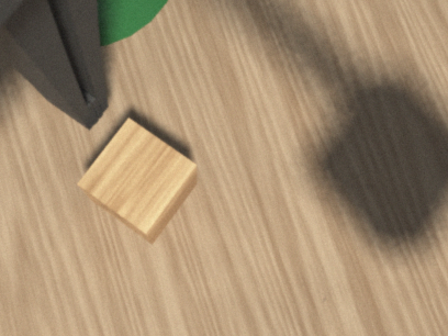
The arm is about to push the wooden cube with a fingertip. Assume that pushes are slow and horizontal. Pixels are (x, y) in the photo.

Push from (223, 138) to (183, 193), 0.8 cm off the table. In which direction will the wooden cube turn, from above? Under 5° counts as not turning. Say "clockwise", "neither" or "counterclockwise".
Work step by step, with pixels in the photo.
In the photo, it goes mostly down.
The center of mass is at (141, 184).
The push's line passes right of the center of mass.
Pushing down, right of the center of mass, turns it clockwise.
Answer: clockwise
